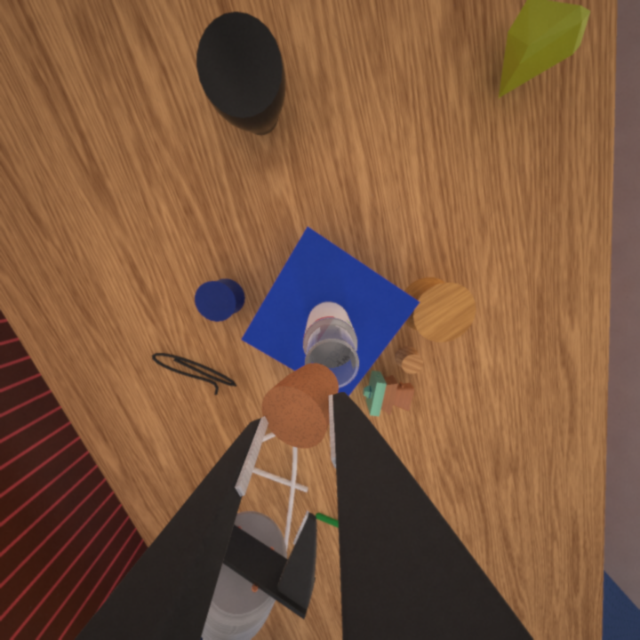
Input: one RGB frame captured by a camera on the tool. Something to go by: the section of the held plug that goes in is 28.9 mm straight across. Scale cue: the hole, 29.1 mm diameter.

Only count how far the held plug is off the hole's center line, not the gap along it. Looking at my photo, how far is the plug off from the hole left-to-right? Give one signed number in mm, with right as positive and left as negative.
-8.3 mm
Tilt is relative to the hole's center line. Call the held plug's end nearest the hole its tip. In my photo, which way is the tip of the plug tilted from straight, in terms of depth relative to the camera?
Toward the camera
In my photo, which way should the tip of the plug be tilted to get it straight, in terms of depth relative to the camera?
Away from the camera
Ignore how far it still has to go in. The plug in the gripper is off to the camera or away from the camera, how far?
Away from the camera, 2.8 mm.
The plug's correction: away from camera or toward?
Toward the camera.
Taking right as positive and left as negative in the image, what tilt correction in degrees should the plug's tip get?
-20°
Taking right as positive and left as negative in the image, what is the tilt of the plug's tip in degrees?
20°
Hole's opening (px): (331, 364)
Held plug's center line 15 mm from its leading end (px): (305, 399)
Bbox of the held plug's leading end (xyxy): [297, 363, 338, 402]
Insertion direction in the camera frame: [0.01, -0.25, 0.97]
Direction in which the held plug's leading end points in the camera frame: [0.36, -0.28, 0.89]
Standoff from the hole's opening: 16.7 mm
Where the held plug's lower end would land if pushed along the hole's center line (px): (318, 369)
